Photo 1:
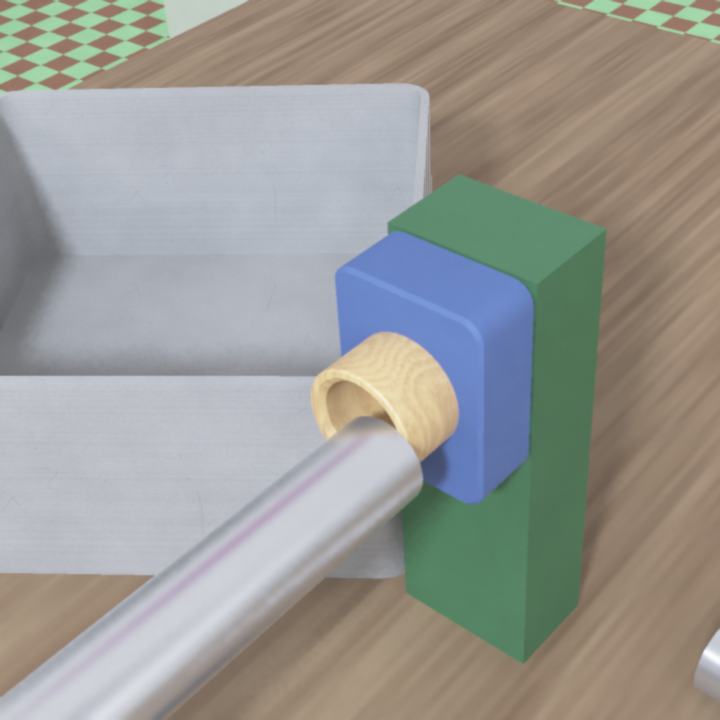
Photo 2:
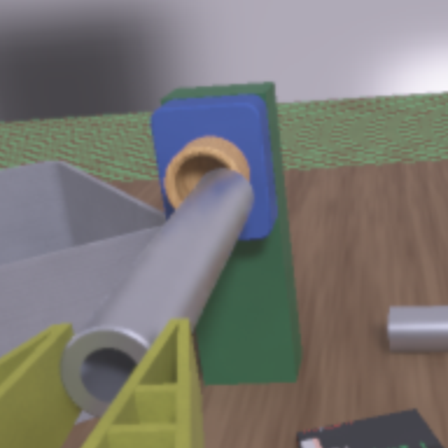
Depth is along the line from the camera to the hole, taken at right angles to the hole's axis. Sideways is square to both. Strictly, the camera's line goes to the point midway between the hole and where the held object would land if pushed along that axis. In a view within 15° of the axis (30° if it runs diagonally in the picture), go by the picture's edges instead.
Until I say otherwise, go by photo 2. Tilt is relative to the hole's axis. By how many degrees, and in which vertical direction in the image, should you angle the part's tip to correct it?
2° up
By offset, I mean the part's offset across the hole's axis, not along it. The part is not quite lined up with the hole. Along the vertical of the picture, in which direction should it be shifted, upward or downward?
Upward
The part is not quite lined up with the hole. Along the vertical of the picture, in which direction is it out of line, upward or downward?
Downward
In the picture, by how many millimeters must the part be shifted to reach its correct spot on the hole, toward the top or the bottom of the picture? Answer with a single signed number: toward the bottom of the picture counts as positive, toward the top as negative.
-3 mm
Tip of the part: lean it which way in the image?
Right
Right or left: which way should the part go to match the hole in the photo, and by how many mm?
Left, 7 mm
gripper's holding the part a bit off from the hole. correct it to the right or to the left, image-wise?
to the left
